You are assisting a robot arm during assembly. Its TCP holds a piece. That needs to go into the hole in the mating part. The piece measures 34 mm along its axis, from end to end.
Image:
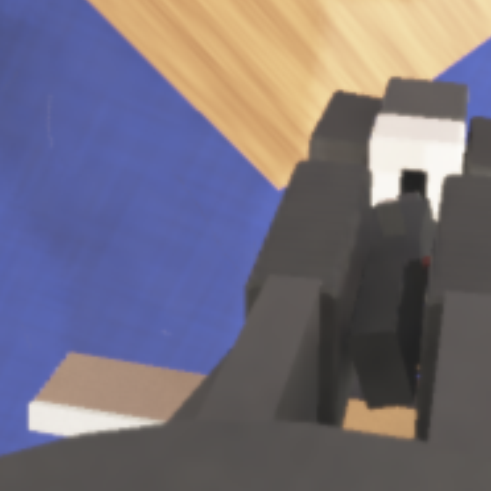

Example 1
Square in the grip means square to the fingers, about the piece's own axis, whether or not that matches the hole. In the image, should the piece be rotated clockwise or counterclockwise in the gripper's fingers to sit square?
clockwise
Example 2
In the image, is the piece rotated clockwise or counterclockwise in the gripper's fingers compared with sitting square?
counterclockwise
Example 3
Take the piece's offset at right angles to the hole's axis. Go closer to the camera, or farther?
Farther.
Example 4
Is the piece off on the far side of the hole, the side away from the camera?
No
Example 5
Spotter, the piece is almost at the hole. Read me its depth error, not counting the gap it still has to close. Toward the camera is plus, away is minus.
+2.4 mm
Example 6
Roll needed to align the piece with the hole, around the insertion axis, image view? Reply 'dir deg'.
cw 15
